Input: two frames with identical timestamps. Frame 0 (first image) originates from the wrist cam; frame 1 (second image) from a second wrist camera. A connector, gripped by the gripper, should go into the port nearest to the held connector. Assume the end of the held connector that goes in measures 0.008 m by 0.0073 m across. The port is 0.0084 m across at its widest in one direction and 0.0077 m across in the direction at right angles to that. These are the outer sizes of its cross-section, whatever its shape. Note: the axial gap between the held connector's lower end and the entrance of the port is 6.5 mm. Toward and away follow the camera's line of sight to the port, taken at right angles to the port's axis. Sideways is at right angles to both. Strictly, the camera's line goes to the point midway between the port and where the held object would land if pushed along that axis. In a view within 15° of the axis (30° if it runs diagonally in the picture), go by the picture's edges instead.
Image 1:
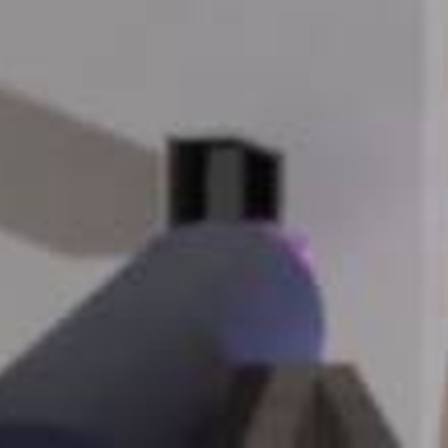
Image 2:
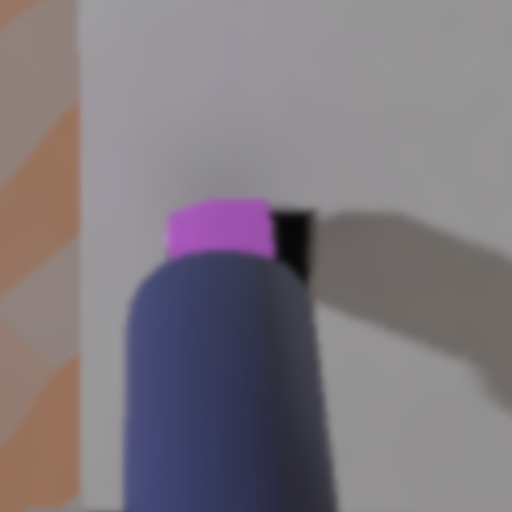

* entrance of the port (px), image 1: (222, 198)
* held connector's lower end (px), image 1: (255, 282)
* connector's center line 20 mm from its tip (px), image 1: (191, 359)
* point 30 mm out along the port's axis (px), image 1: (135, 377)
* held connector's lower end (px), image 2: (216, 246)
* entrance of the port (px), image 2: (260, 262)
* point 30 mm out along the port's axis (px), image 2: (260, 411)
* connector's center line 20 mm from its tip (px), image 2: (223, 382)
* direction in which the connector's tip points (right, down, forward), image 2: [-0.04, -0.50, 0.86]
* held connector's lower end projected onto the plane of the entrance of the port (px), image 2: (218, 219)
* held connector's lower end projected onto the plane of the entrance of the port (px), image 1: (269, 247)
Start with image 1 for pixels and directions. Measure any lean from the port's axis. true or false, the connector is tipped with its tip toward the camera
false
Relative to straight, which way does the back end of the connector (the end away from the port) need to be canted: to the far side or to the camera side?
Far side
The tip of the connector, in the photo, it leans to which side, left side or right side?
right
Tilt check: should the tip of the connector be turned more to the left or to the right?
left
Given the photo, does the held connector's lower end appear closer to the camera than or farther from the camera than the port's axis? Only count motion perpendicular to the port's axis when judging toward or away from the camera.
farther
